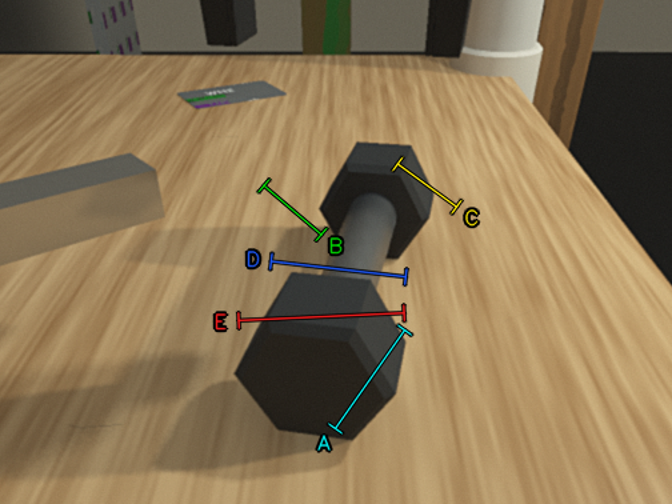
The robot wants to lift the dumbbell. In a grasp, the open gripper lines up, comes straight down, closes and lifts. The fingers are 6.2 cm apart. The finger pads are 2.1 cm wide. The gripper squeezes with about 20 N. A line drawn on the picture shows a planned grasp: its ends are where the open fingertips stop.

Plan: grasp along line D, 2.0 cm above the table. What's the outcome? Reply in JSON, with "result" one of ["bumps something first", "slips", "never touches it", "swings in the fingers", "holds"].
{"result": "holds"}
